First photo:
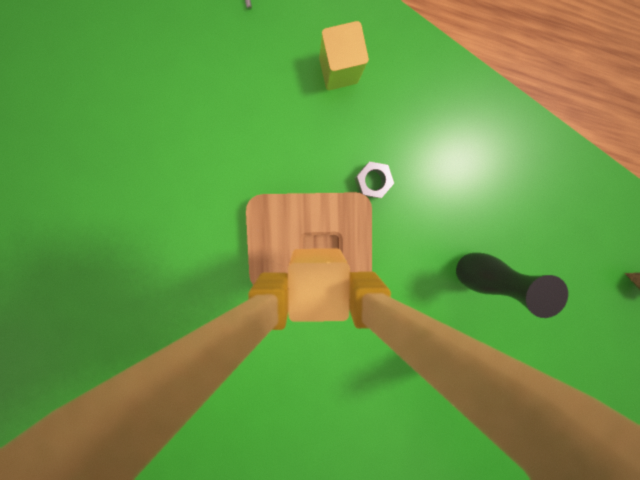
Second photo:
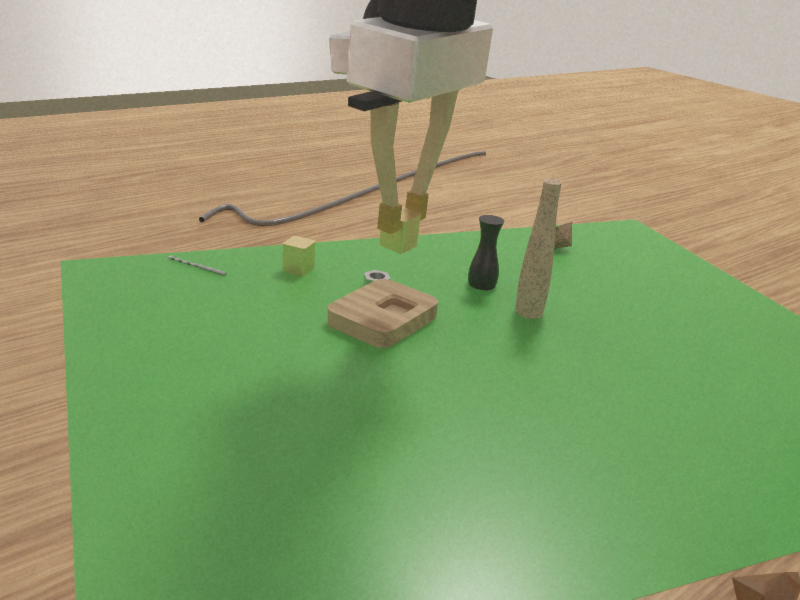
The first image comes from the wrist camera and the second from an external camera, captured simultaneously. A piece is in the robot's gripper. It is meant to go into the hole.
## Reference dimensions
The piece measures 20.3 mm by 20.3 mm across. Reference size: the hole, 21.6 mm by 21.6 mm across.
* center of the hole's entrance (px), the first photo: (321, 253)
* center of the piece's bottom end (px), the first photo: (317, 272)
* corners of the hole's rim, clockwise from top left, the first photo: (302, 235), (339, 234), (339, 270), (303, 272)
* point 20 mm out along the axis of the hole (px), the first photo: (324, 259)
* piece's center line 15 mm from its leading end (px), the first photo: (318, 283)
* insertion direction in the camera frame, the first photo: [-0.06, -0.12, 0.99]
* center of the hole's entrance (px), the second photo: (396, 304)
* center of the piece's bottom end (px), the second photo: (398, 245)
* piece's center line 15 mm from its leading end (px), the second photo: (400, 225)
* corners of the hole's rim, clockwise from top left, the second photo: (376, 304), (393, 294), (416, 304), (400, 313)
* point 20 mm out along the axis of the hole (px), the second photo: (398, 279)
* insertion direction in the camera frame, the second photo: [-0.09, 0.89, 0.45]
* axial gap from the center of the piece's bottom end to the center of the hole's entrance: 48.4 mm
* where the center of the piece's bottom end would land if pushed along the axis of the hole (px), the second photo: (392, 306)
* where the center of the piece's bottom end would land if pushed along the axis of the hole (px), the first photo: (312, 253)
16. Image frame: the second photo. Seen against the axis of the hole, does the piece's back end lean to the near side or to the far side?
near side
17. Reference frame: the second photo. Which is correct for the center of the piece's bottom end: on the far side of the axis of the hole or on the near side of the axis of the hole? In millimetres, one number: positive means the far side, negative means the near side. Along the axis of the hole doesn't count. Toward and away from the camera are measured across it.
-4.3
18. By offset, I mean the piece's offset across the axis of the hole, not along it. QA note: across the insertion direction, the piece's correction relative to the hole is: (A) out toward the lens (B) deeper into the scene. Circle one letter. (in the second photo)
B
